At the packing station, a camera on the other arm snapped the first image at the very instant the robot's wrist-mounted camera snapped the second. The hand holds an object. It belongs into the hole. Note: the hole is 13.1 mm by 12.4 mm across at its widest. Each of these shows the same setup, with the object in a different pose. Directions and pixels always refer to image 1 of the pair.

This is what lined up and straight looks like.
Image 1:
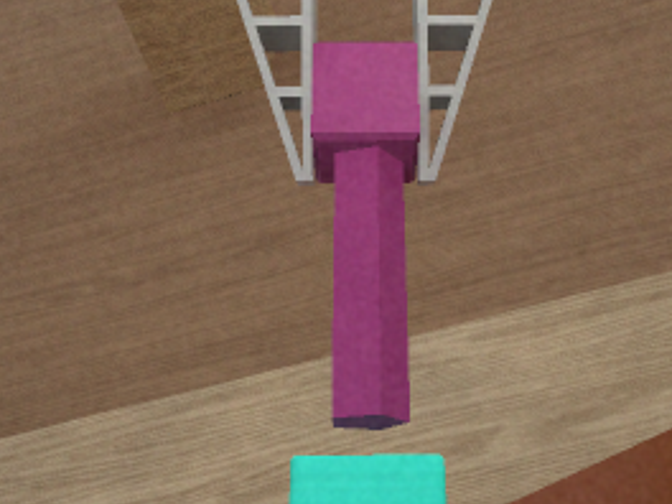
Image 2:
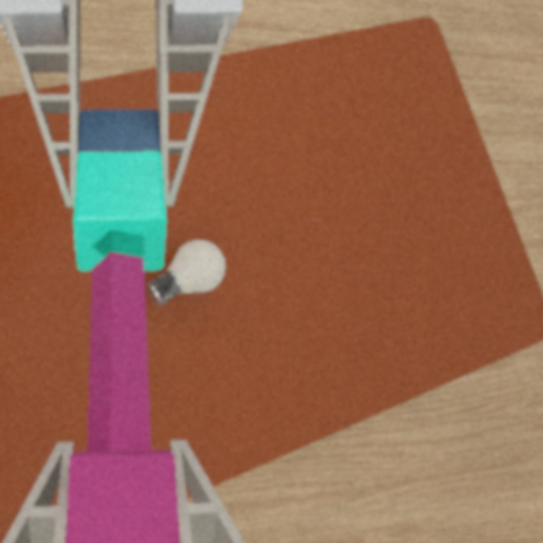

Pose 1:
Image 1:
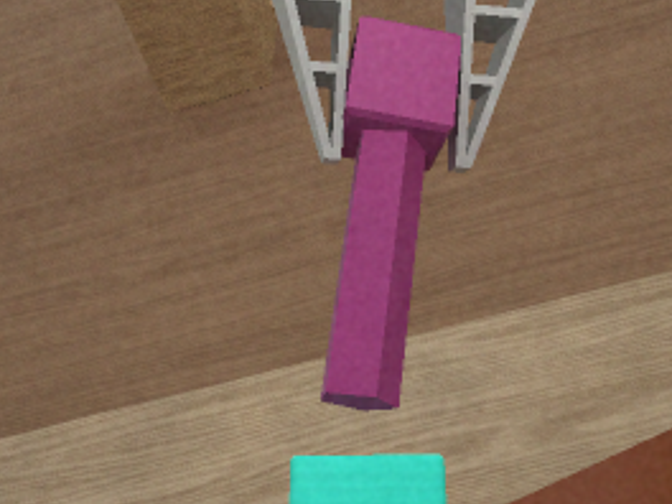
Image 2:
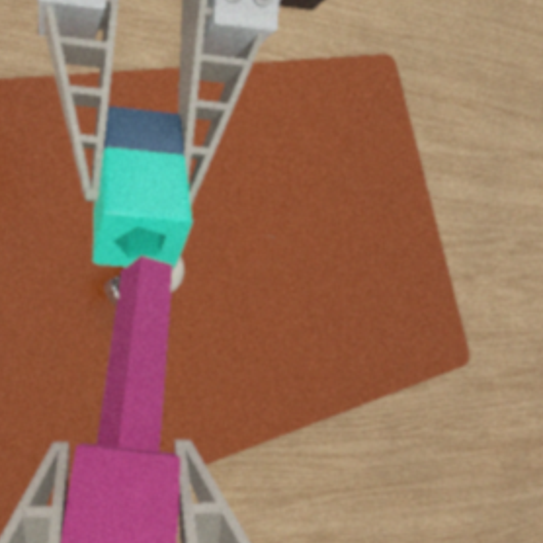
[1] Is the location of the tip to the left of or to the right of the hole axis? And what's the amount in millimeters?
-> Left, 1.6 mm

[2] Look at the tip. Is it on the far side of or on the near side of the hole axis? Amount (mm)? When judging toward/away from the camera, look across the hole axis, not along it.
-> Near side, 0.9 mm

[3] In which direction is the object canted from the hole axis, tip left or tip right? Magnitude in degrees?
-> Left, 7.5 degrees

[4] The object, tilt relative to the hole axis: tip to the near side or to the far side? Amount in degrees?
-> Far side, 1.4 degrees

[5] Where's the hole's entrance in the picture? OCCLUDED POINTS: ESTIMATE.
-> [367, 465]

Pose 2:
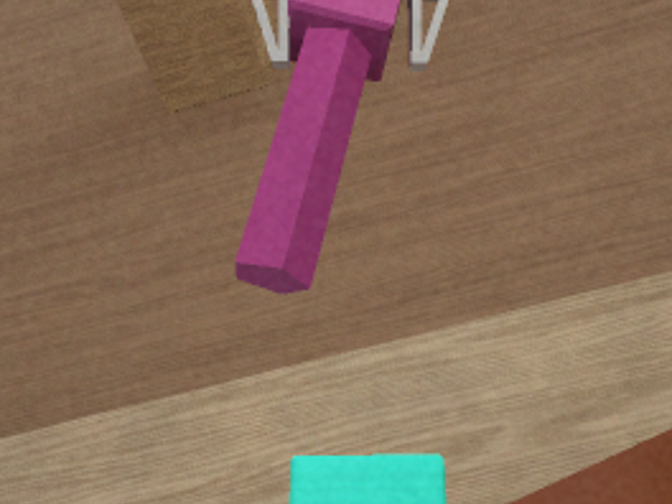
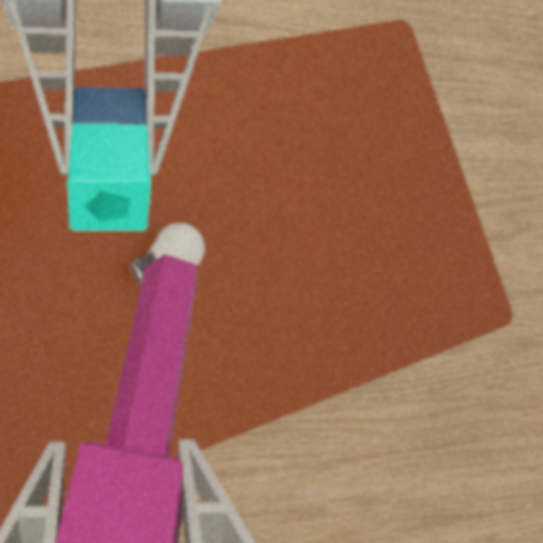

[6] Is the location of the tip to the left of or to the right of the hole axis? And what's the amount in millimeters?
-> Left, 15.5 mm

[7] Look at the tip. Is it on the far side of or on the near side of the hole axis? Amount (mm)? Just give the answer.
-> Near side, 7.9 mm

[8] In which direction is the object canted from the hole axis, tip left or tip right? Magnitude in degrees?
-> Left, 12.7 degrees

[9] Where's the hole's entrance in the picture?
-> [367, 465]

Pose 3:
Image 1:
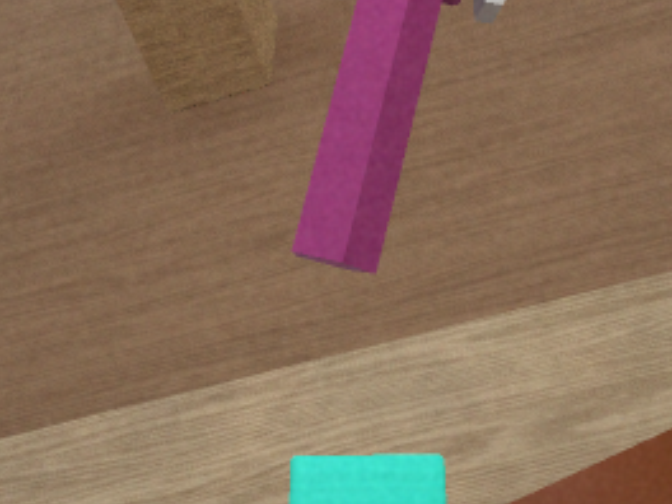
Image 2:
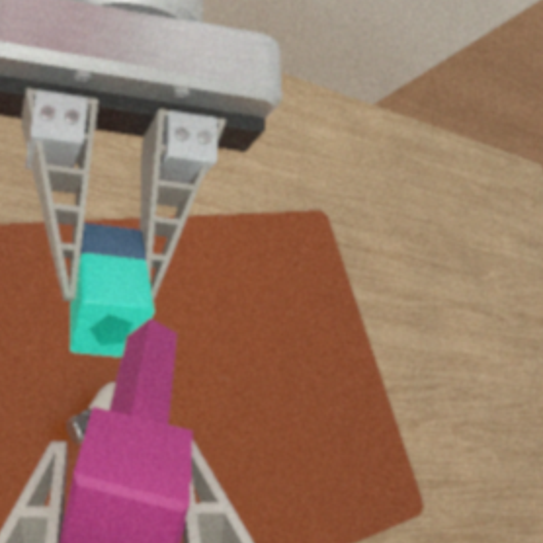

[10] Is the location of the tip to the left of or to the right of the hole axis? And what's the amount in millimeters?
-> Left, 5.4 mm

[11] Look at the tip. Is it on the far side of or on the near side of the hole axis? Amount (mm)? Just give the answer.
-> Near side, 21.2 mm

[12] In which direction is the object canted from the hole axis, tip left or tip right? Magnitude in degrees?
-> Left, 13.8 degrees

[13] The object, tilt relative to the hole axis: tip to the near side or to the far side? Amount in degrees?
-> Far side, 16.5 degrees

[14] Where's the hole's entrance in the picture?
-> [367, 465]

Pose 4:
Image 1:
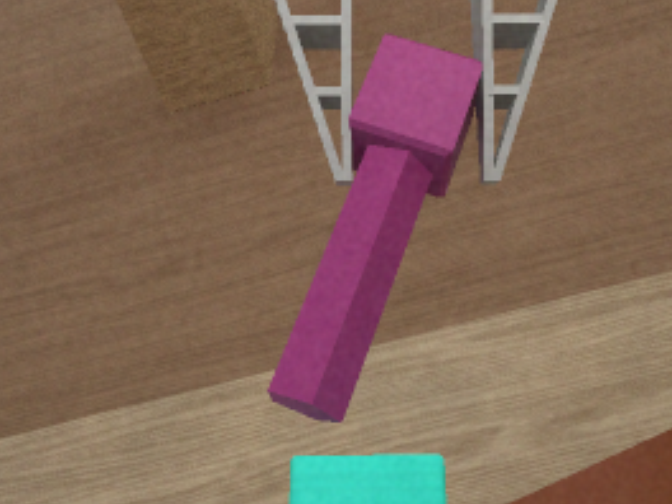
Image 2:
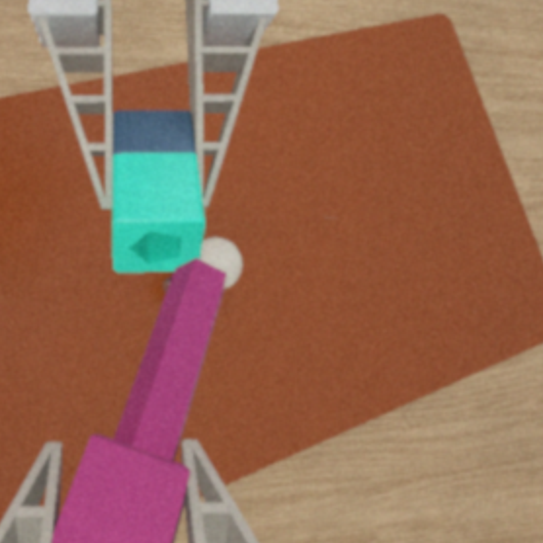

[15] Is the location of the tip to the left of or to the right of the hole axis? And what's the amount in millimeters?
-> Left, 10.0 mm

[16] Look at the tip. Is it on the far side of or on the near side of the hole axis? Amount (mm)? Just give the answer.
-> 0.0 mm

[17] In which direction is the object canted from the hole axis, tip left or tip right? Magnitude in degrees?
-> Left, 20.3 degrees

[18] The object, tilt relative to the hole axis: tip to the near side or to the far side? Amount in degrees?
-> Far side, 1.3 degrees

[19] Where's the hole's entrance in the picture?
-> [367, 465]
